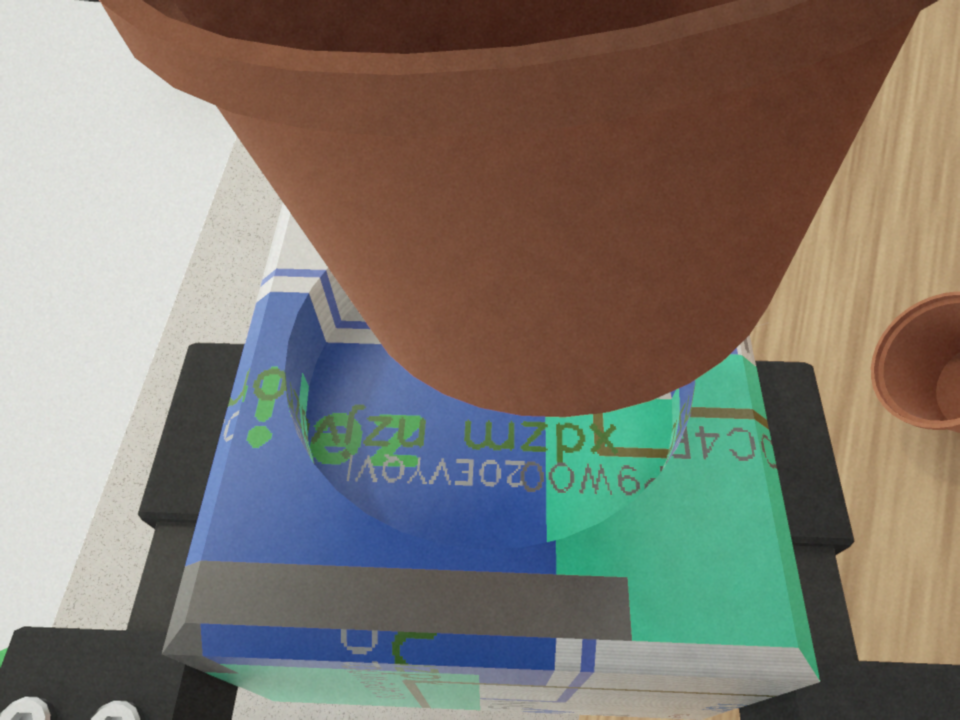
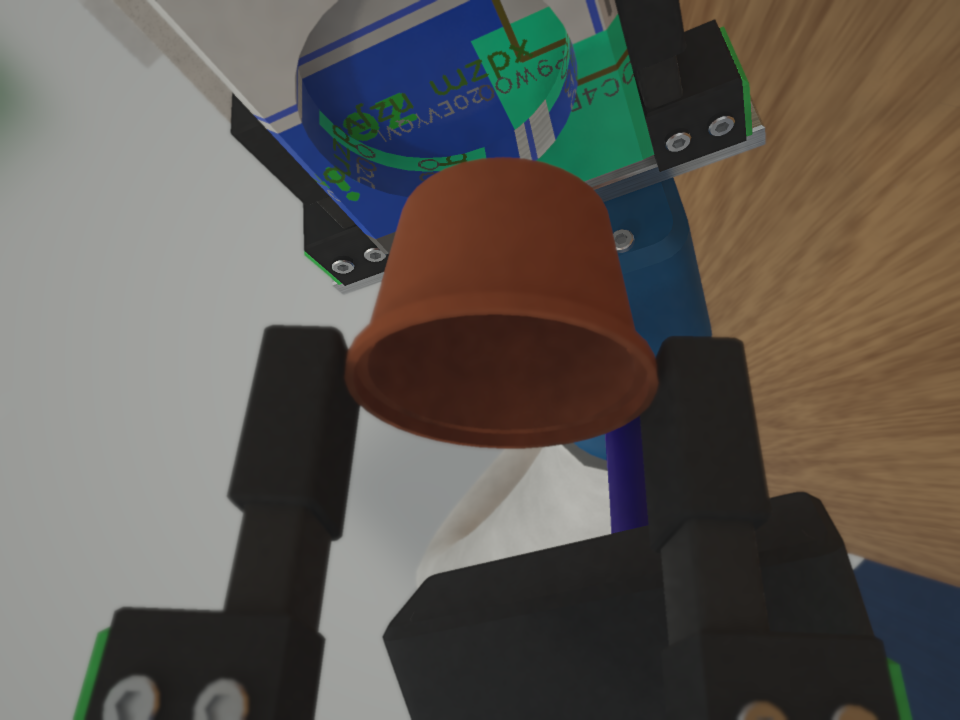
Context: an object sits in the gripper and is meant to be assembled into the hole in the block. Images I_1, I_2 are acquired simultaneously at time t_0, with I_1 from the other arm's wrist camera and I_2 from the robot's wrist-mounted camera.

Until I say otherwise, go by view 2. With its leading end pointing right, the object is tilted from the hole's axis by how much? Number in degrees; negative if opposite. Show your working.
Leading end at (504, 234)
20 mm back along its center line: (501, 358)
If it were straight, that would be at (526, 357)
The difference has a component of 25.3 px left
At about 7.9 px/mm, that's 25.3 / 7.9 = 3.2 mm
Its rear end leans asin(3.2 / 20) = 9° that way, so its leading end points right
Answer: +9

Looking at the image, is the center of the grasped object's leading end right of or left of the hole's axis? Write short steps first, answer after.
Leading end at (504, 234), hole at (439, 102)
Gap along the axis ≈ 23.5 mm
Pushed straight in, it lands at (483, 117)
Its miss has a component of 41.7 px right
Scale that way ≈ 6.48 px/mm
Offset = 41.7 / 6.48 = 6.4 mm
Answer: right

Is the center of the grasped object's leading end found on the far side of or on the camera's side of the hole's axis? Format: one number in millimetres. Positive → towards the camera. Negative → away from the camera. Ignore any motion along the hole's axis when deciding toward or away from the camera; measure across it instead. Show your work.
View 2: leading end at (504, 234), hole at (439, 102)
View 1: leading end at (559, 239), hole at (489, 347)
Let g be the gap along the axis, d the offset away from view 2's camera, and s the offset to the right in view 2
s ≈ 6.4 mm
In view 2 it looks 18.4 mm out along the axis: 0.65 g + 0.76 d - 0.03 s = 18.4
In view 1 it looks 7.7 mm out along the axis: 0.55 g - 0.8 d - 0.26 s = 7.7
Solving: g = 23.4 mm, d = 4.4 mm
Answer: -4.4
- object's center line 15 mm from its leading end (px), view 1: (542, 35)
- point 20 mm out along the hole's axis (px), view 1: (491, 210)
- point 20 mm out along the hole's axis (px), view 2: (452, 202)
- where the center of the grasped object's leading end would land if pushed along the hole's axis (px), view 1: (537, 399)

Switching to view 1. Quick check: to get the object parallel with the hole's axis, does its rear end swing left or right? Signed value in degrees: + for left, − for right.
-9

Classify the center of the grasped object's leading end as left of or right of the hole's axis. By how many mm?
right, 5.2 mm
